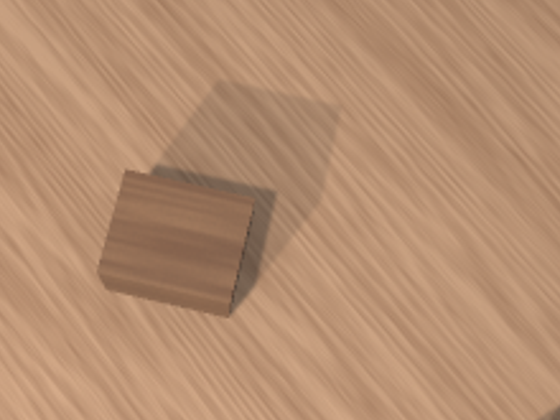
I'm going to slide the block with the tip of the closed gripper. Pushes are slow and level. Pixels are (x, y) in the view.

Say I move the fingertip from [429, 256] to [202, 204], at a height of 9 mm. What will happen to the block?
It slides, and turns counterclockwise by about 35° (seen from above).
